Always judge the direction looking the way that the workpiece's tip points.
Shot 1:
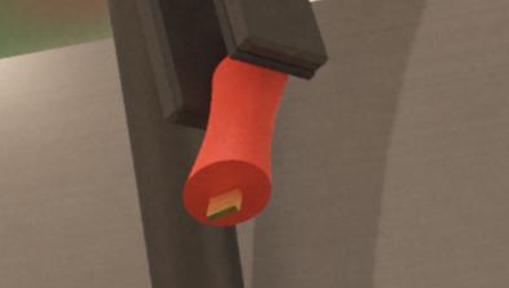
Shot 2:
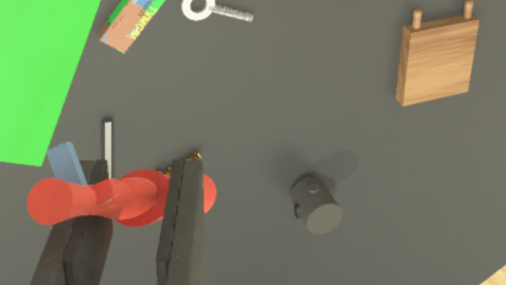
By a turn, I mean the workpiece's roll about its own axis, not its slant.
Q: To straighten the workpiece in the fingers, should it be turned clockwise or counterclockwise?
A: clockwise
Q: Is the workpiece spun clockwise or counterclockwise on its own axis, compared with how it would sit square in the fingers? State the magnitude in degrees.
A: 23° counterclockwise
